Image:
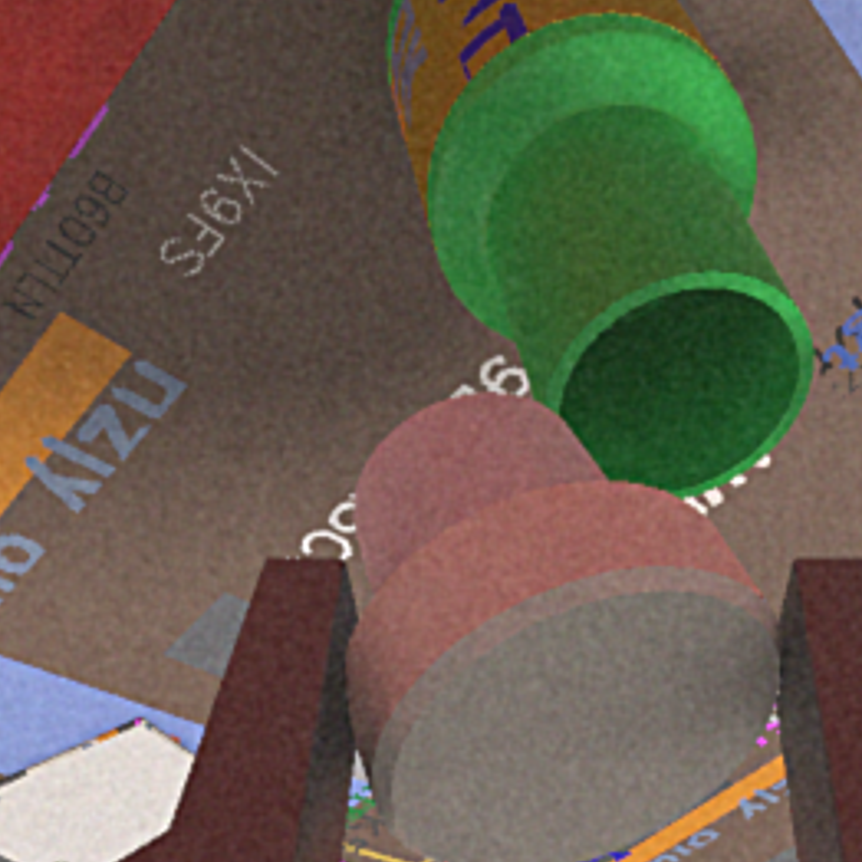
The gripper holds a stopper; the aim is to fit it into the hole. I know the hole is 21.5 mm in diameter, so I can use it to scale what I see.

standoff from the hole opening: 8 mm
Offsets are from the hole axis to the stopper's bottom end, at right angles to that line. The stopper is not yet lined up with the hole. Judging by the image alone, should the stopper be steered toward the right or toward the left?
Toward the right
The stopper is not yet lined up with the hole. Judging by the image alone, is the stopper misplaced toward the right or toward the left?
Toward the left
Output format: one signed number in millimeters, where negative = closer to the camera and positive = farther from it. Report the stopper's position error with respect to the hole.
-5
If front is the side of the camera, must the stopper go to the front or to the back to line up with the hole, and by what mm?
To the back, 5 mm.
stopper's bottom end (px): [471, 497]
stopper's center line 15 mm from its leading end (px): [532, 623]
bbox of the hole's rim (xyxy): [559, 288, 799, 493]
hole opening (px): [680, 399]
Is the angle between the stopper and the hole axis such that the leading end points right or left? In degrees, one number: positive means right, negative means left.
-8.5
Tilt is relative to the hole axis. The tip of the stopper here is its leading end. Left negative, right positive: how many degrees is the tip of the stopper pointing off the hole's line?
-8.5°
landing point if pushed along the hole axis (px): [454, 430]
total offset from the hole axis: 20 mm
